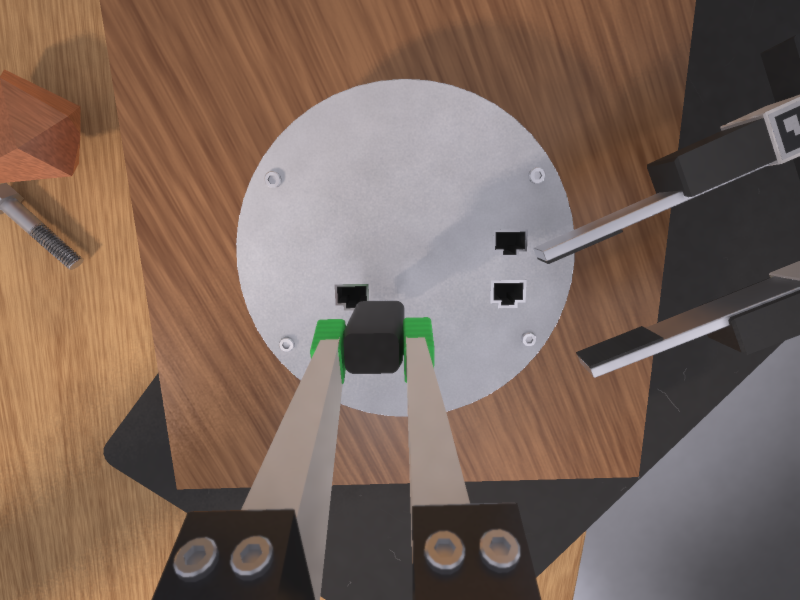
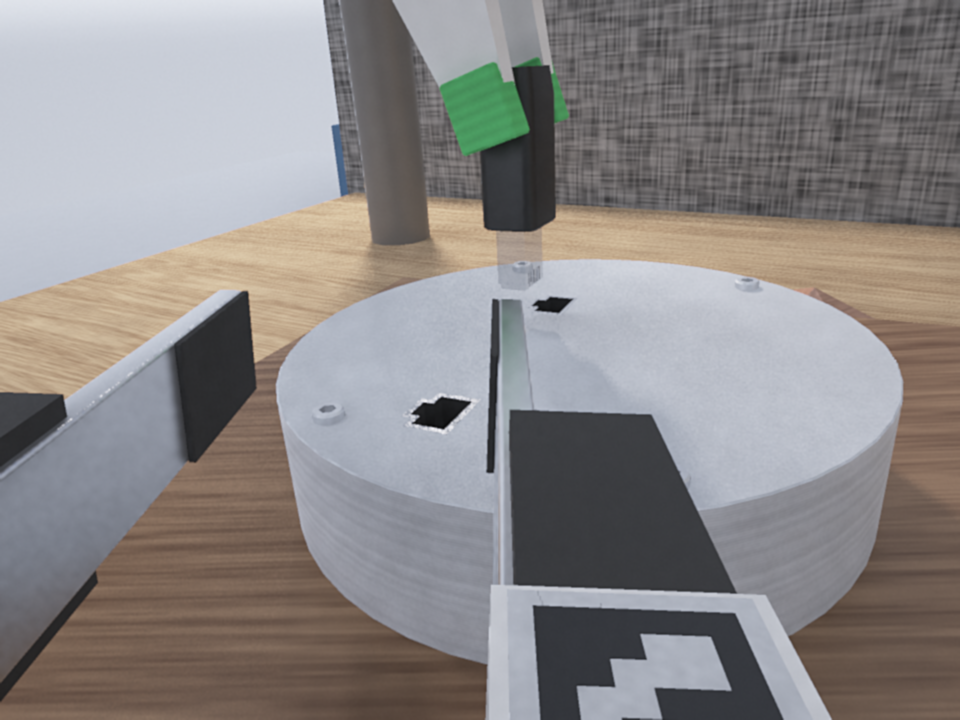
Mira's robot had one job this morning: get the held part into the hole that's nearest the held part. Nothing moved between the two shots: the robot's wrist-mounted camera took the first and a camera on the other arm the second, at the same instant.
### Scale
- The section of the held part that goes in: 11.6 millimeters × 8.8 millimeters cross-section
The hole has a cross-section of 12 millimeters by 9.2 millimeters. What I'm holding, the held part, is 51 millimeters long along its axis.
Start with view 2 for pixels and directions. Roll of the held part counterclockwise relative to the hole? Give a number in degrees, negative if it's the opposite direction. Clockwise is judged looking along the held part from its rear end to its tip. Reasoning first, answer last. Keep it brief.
Across its tip, its midline runs from [506, 282] to [538, 285]
Matched to the hole, that would run from [506, 282] to [538, 285]
So it's rolled about 0°
=> 0
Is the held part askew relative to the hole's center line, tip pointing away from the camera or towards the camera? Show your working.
If it were straight, the held part would be seen about 72° from end-on
It's seen about 74° from end-on
Its rear end leans 74 - 72 = 2° away from the camera, so its tip points towards the camera
=> towards
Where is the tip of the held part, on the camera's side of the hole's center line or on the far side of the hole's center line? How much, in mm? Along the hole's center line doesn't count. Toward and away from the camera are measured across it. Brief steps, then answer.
View 2: tip at [522, 283], hole at [554, 304]
View 1: tip at [382, 308], hole at [352, 294]
Let g be the gap along the axis, d the offset away from view 2's camera, and s the offset to the right in view 2
s ≈ -8.1 mm
In view 2 it looks 5.5 mm out along the axis: 0.94 g + 0.34 d + 0.01 s = 5.5
In view 1 it looks 13.2 mm across the axis (right is positive): -0.68 d - 0.73 s = 13.2
Solving: g = 9.8 mm, d = -10.7 mm
=> camera's side, 10.7 mm
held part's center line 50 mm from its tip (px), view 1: [371, 352]
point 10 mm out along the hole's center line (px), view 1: [349, 300]
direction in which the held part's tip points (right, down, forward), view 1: [0.01, -0.25, 0.97]
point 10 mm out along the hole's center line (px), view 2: [553, 269]
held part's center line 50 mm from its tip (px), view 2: [515, 70]
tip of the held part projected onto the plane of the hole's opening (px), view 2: [523, 320]
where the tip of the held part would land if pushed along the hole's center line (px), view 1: [383, 302]
